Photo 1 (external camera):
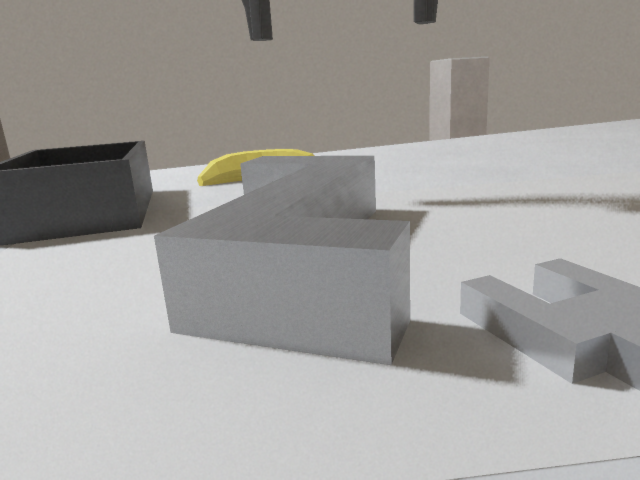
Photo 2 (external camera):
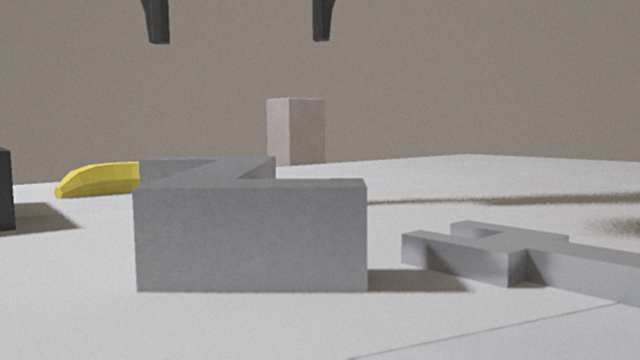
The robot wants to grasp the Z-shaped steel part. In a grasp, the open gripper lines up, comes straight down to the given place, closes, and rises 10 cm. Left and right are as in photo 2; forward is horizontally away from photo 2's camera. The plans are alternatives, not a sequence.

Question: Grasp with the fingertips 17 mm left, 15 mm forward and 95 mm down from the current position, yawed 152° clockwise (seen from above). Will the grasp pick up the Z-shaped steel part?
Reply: No

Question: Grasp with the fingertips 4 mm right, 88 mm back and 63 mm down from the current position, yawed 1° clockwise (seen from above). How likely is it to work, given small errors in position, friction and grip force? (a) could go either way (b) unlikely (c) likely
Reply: b

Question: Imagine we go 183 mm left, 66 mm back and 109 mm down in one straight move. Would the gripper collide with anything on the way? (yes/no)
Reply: yes
